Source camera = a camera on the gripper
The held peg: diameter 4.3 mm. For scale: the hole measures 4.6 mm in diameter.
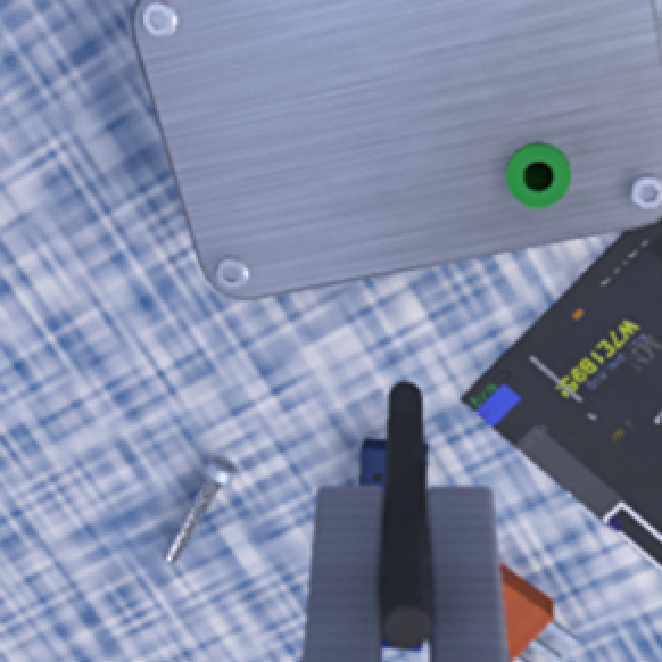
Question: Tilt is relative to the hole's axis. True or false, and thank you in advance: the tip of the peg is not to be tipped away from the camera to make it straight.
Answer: True

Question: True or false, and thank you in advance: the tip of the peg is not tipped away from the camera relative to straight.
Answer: False

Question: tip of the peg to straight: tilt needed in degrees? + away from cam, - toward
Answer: -3°

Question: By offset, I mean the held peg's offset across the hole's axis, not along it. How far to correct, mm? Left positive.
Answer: -10.7 mm

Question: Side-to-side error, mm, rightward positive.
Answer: -10.7 mm

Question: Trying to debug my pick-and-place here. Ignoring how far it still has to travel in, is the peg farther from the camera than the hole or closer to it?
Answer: Farther

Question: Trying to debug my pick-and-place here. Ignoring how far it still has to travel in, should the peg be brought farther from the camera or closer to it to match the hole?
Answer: Closer

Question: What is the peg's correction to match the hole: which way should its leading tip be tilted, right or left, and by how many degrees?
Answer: Right, 7 degrees

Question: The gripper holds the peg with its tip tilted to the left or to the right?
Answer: The tip is tilted to the left.

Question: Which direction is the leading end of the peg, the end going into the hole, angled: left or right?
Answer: left
